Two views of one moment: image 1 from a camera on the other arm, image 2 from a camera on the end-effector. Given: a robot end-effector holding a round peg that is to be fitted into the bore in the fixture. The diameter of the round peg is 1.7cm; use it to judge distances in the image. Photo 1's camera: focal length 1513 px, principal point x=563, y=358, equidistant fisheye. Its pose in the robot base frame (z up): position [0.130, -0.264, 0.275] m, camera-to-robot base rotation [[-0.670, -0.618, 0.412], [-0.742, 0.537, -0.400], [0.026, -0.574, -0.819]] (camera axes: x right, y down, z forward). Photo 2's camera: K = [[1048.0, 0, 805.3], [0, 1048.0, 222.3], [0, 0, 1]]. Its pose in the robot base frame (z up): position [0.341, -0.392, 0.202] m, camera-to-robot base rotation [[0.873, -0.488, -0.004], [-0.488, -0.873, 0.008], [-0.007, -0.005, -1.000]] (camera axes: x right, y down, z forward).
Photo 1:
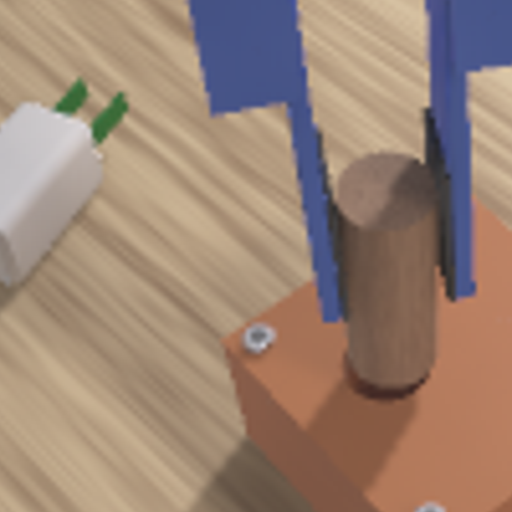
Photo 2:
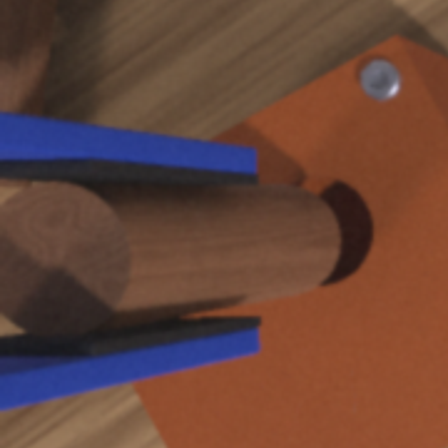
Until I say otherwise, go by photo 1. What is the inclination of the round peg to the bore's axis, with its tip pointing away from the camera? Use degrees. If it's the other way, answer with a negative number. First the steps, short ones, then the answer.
Tip at x=393, y=349
30 mm back along its center line: x=388, y=252
If it were straight, that would be at x=381, y=249
The difference has a component of 4.2 px closer to the camera
At about 4.47 px/mm, that's 4.2 / 4.47 = 0.9 mm
Its rear end leans asin(0.9 / 30) = 2° that way, so its tip points farther from the camera
=> +2
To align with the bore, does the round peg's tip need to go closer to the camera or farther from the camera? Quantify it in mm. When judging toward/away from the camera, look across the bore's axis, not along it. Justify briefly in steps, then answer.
Photo 1: tip at x=393, y=349, bore at x=386, y=363
Photo 2: tip at x=286, y=240, bore at x=318, y=230
Let g be the gap along the axis, d the offset away from photo 1's camera, and s the offset to the right in photo 1
s ≈ 1.5 mm
In photo 1 it looks 2.4 mm out along the axis: 0.58 g + 0.82 d = 2.4
In photo 2 it looks 4.5 mm out along the axis: 0.43 g - 0.9 d + 0.06 s = 4.5
Solving: g = 6.6 mm, d = -1.7 mm
=> farther, 1.7 mm
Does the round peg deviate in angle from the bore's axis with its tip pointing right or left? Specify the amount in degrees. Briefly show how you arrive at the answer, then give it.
Tip at x=393, y=349
30 mm back along its center line: x=388, y=252
If it were straight, that would be at x=381, y=249
The difference has a component of 6.4 px right
At about 5.77 px/mm, that's 6.4 / 5.77 = 1.1 mm
Its rear end leans asin(1.1 / 30) = 2° that way, so its tip points left
=> left, 2°
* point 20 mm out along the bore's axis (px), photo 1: x=379, y=300
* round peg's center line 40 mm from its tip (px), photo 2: x=99, y=256
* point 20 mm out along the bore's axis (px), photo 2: x=251, y=231
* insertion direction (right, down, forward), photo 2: [0.01, 0.01, 1.00]
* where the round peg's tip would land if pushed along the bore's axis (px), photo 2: x=307, y=239
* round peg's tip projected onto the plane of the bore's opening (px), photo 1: x=395, y=369
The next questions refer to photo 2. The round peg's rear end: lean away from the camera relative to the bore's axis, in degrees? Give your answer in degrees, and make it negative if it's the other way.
+2
